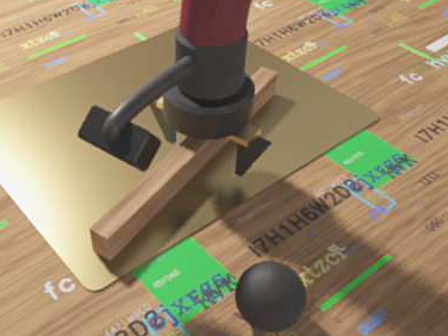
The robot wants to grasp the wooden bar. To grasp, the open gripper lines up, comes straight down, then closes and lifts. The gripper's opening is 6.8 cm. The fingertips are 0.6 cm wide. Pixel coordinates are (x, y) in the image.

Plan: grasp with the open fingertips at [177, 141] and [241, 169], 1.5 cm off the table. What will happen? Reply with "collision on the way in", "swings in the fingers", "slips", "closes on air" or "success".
success
